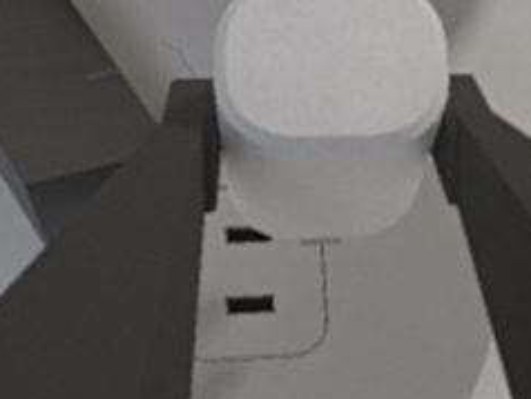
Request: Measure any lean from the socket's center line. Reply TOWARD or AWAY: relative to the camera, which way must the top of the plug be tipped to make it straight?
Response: AWAY

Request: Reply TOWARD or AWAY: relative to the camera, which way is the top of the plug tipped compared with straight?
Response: TOWARD

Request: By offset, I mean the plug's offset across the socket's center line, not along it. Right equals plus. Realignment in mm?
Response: -11 mm

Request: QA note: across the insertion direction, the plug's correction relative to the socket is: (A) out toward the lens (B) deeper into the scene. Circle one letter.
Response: A
